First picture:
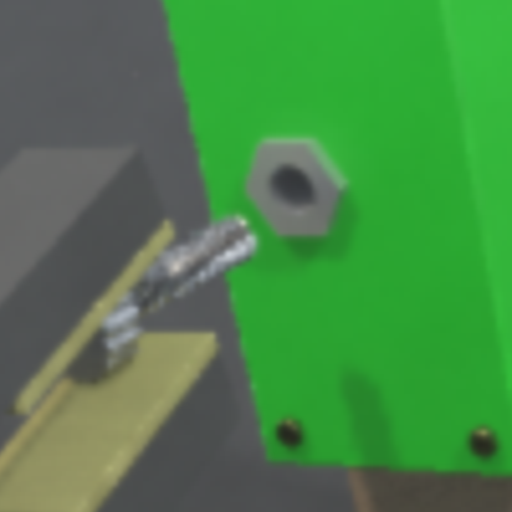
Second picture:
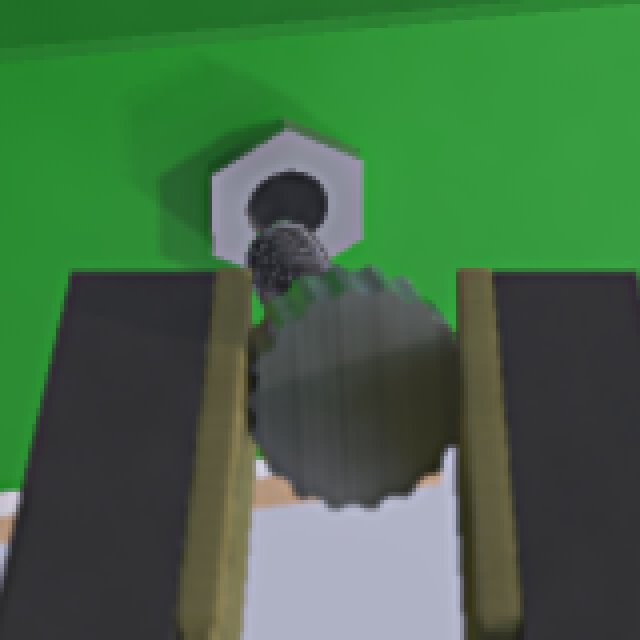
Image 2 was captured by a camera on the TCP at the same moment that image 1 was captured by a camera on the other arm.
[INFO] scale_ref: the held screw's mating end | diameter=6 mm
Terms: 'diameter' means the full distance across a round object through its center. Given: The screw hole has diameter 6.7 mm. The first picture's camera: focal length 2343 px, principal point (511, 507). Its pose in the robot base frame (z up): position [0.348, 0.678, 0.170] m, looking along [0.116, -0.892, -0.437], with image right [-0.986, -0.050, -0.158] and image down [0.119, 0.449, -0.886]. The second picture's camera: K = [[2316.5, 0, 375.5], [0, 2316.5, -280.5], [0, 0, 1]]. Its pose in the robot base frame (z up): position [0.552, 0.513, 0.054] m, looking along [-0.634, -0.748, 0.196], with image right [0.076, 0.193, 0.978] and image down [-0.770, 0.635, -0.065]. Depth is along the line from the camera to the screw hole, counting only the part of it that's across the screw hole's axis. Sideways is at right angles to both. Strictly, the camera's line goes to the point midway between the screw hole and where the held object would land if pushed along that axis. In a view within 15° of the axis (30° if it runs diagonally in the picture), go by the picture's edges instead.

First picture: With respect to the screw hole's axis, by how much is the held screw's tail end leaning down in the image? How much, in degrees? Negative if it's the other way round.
-7
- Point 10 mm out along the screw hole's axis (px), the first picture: (252, 218)
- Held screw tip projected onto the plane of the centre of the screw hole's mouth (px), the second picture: (260, 188)
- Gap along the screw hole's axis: 11 mm
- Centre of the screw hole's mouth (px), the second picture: (287, 207)
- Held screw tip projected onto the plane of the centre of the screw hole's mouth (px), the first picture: (281, 206)
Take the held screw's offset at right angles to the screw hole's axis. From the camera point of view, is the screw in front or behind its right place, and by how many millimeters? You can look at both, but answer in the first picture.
Behind, 3 mm
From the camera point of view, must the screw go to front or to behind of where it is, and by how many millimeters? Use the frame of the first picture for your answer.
To front, 3 mm
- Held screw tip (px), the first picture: (238, 238)
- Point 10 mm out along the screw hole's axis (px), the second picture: (310, 273)
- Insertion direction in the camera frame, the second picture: [-0.21, -0.30, 0.93]
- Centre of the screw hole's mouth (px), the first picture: (291, 189)
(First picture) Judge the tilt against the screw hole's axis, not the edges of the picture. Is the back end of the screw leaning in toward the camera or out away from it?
away
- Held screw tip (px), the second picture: (283, 259)
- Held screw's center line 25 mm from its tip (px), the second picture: (348, 377)
